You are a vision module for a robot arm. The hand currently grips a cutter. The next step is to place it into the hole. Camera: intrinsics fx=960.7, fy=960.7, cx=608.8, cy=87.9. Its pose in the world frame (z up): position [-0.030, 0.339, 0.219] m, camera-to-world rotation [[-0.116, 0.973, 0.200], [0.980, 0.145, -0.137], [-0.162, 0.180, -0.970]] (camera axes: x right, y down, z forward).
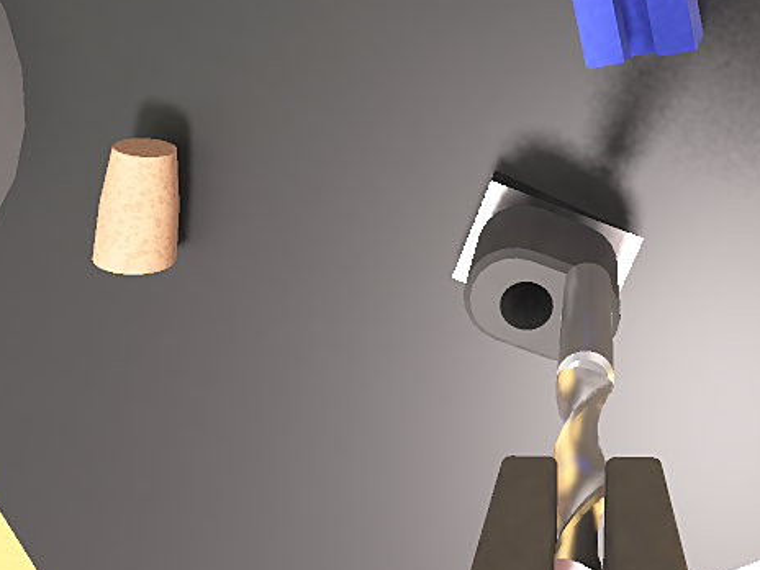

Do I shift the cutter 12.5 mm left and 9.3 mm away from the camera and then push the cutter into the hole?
Yes. It's already straight, so go ahead.
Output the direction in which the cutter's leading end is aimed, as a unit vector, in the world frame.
[-0.04, -0.18, -0.98]
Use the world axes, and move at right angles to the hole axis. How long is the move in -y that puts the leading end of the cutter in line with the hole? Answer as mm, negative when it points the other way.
+12.1
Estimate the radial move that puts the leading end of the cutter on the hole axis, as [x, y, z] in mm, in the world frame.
[9.7, -12.1, 1.8]
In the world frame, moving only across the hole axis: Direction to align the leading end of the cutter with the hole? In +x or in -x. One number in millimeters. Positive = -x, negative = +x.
-9.7
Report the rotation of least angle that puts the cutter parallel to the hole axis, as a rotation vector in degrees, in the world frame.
[0, 1, 0]
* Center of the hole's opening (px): [526, 305]
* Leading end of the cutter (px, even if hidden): [587, 282]
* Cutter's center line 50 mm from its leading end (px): [584, 422]
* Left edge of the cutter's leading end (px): [569, 281]
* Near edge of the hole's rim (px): [528, 281]
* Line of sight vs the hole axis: 27.8°
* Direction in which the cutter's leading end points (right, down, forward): [-0.01, -0.25, 0.97]
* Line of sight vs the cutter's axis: 25.6°
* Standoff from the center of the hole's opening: 5.6 mm
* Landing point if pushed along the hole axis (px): [587, 270]
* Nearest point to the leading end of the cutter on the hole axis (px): [524, 318]
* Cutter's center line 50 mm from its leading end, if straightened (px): [585, 425]
